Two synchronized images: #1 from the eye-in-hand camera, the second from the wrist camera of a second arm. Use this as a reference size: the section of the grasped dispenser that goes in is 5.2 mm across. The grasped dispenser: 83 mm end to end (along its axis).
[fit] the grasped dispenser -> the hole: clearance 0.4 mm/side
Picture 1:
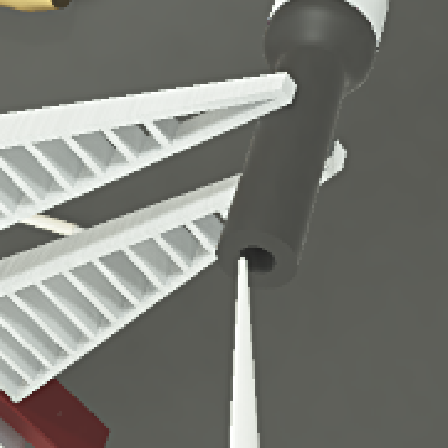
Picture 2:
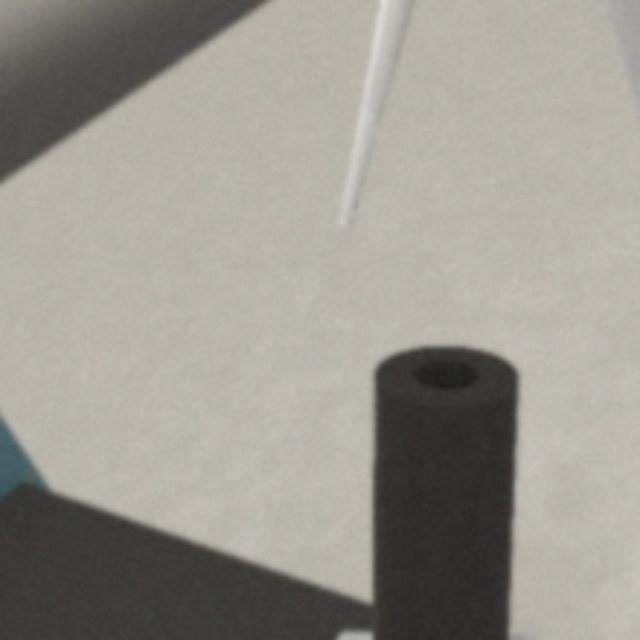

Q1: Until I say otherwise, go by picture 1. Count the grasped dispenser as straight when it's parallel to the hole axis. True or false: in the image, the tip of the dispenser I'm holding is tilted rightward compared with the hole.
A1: False
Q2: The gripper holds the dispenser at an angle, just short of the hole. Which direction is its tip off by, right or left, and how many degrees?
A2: Left, 13.9 degrees
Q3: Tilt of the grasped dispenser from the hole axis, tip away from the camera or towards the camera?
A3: towards
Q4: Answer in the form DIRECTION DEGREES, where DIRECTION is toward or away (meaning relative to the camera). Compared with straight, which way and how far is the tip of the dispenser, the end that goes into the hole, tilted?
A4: toward 3.8
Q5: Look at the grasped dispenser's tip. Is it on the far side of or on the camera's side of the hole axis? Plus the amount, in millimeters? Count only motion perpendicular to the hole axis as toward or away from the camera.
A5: camera's side, 11.5 mm
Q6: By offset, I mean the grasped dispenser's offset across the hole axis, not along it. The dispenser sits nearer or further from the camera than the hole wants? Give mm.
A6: Nearer, 11.5 mm.
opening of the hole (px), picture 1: (256, 260)
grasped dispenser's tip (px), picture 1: (242, 260)
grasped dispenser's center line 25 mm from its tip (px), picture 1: (244, 415)
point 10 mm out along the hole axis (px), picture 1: (242, 307)
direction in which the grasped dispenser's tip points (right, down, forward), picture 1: [0.00, -0.80, 0.60]
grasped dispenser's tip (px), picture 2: (345, 226)
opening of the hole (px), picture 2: (446, 374)
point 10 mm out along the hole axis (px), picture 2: (449, 269)
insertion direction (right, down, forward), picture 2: [-0.02, 0.95, 0.31]
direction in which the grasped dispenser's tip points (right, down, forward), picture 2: [-0.24, 0.95, 0.18]
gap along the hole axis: 11.4 mm
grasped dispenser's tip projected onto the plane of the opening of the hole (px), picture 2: (345, 341)
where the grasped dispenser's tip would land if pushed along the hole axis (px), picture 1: (259, 205)
